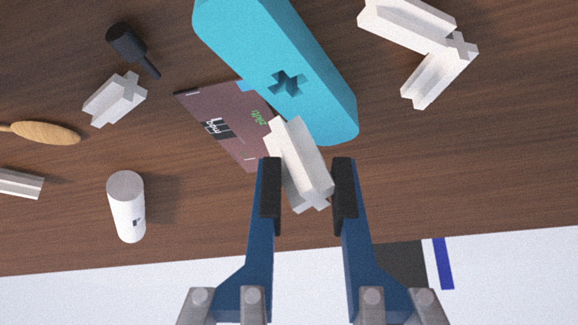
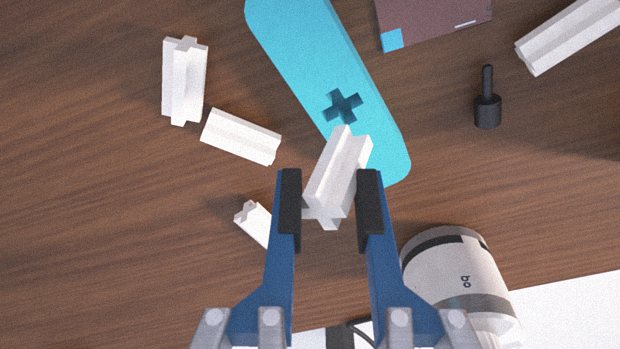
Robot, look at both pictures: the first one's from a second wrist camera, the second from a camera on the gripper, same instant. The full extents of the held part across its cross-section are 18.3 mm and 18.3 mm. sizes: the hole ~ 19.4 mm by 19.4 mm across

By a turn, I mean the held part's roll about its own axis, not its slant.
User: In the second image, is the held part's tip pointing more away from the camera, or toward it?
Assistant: away
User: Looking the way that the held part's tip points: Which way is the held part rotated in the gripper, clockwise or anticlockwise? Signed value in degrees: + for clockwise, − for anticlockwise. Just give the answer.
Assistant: -28
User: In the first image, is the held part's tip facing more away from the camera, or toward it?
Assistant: away
